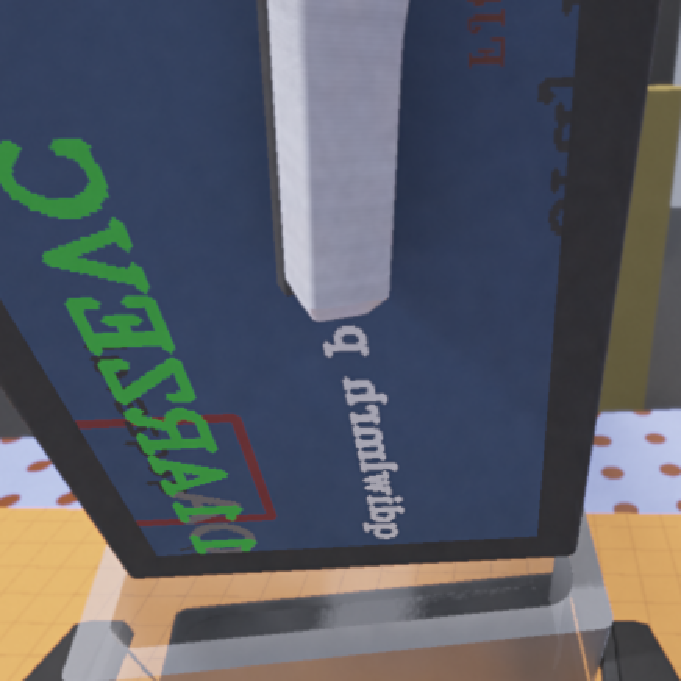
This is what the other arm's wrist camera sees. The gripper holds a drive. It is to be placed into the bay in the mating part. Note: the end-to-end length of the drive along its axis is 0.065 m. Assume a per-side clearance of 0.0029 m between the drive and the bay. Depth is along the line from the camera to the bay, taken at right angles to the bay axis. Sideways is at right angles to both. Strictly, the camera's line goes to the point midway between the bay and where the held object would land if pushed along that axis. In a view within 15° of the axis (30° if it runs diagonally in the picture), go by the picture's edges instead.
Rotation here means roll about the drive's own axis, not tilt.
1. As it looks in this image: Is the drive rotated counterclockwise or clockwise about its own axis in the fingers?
Clockwise

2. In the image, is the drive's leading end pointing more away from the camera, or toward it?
Away
